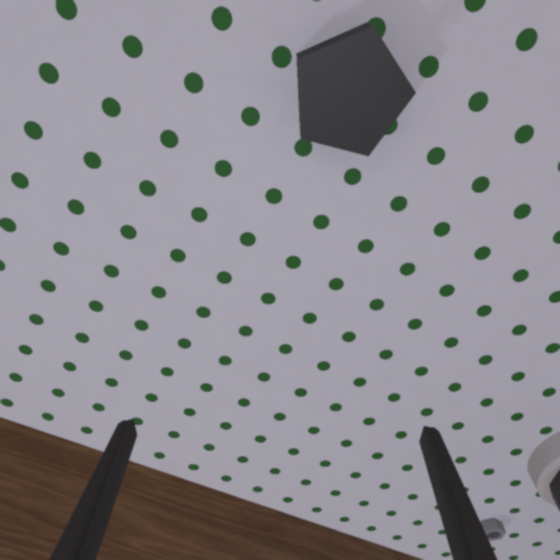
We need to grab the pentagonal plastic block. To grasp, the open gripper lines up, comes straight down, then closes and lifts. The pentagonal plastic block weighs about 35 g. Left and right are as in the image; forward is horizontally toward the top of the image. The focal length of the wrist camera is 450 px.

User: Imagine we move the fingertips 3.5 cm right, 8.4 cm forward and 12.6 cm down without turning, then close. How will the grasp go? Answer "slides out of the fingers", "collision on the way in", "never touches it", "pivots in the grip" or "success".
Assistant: success
